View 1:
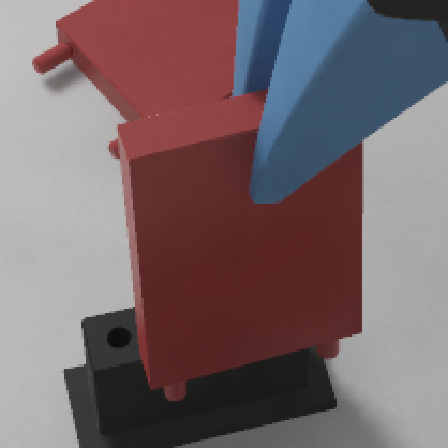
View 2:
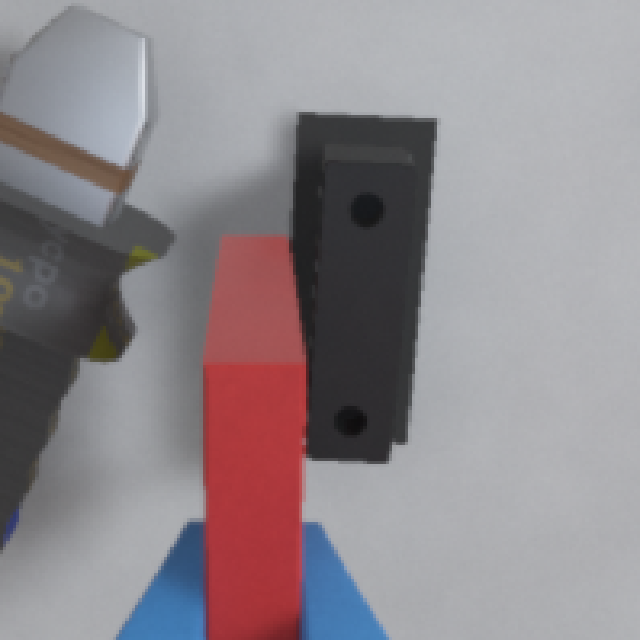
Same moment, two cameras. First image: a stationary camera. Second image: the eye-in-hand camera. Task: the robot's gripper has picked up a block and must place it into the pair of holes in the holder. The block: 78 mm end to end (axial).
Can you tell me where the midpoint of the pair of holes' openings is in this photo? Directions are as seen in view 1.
[195, 320]

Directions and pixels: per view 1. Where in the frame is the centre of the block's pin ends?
[252, 372]

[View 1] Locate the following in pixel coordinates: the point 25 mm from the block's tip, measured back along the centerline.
[249, 296]

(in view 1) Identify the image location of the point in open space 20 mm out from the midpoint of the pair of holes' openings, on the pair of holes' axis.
[192, 263]

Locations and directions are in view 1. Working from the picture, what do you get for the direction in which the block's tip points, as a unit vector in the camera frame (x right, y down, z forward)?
[-0.01, 0.74, 0.67]

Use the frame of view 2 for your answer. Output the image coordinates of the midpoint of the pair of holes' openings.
[358, 319]

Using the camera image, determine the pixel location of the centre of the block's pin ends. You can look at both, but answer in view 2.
[254, 368]

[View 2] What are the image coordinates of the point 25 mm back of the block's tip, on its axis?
[253, 418]

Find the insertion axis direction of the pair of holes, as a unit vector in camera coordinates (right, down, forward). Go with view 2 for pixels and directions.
[0.06, -0.37, 0.93]

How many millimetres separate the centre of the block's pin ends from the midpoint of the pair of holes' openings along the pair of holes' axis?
0 mm

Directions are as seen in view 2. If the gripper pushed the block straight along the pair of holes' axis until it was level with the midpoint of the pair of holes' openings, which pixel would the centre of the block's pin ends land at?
[254, 368]

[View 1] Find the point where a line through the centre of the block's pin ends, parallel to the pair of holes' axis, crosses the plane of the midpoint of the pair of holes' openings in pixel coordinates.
[252, 372]

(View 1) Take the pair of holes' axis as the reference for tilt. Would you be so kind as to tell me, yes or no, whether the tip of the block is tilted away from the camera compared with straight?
No

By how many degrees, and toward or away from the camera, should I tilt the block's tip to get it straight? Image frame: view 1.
2.9 degrees, away from the camera.

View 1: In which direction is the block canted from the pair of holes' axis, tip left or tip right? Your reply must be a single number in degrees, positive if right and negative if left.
0.6

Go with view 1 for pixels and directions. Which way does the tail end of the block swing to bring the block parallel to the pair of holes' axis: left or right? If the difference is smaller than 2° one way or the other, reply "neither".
neither

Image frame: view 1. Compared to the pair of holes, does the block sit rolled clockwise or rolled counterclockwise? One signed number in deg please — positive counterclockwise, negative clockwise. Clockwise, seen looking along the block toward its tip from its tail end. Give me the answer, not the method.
2.3

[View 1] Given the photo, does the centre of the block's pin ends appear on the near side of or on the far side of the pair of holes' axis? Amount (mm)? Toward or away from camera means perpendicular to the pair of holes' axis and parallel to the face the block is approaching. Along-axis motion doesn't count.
near side, 13 mm

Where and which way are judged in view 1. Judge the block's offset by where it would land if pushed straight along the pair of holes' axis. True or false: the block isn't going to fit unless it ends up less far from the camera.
False

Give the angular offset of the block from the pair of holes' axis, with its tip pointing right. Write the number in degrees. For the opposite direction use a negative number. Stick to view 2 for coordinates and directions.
-2.9

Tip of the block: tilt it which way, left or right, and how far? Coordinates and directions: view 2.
2.9° to the right

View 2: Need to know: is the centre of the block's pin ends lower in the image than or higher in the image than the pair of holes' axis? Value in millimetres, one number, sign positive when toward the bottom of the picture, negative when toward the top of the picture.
8

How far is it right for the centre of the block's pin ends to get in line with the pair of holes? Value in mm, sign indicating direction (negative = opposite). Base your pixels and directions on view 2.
15
